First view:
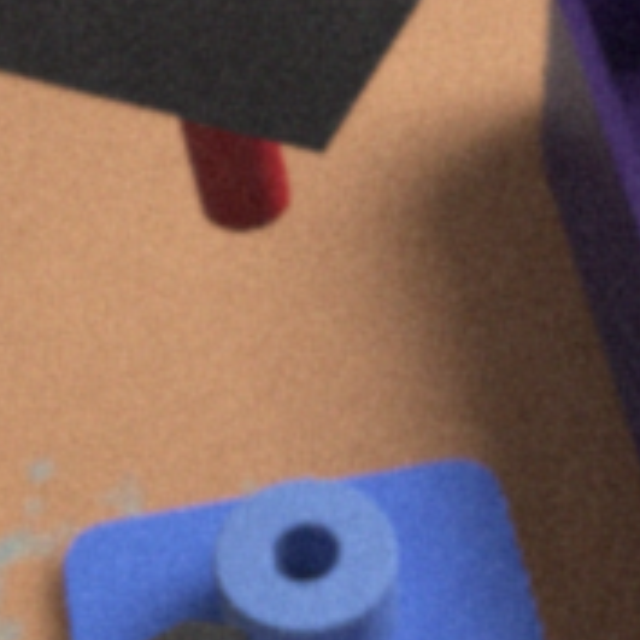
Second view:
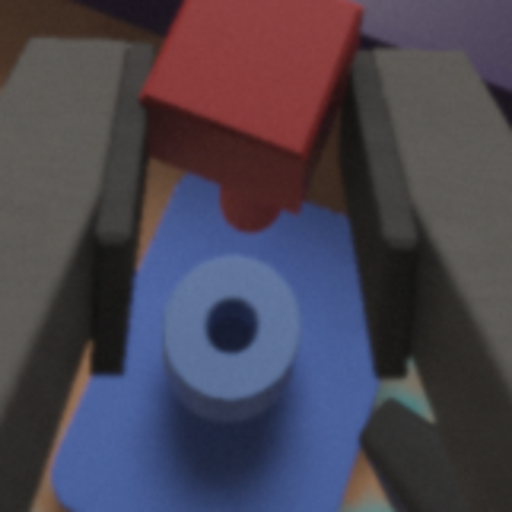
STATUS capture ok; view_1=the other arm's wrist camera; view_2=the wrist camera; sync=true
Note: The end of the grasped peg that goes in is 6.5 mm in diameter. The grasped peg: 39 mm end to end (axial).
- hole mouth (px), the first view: (304, 552)
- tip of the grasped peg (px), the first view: (245, 198)
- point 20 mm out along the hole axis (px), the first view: (283, 427)
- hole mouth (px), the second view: (231, 326)
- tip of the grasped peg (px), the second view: (251, 201)
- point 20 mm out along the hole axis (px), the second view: (235, 279)
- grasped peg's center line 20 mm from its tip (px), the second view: (252, 133)
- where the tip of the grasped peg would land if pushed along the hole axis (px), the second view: (239, 330)
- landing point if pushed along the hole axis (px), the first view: (304, 561)
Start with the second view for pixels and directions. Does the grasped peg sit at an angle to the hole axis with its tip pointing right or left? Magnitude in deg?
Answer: 1.4° right
